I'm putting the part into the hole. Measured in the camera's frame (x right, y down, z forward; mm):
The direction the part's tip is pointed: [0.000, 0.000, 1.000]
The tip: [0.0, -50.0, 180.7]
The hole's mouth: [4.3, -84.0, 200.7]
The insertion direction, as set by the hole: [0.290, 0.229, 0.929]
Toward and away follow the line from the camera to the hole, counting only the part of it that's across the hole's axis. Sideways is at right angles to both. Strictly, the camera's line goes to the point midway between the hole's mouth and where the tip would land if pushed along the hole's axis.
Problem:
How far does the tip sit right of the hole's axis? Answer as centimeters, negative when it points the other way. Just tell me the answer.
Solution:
-1.55

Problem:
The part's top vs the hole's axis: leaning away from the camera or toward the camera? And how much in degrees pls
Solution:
toward, 20°

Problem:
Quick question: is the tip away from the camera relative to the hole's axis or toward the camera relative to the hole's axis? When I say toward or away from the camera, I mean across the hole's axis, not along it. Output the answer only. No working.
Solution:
toward

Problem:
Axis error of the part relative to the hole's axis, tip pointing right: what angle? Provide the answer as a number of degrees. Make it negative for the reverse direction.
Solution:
-10
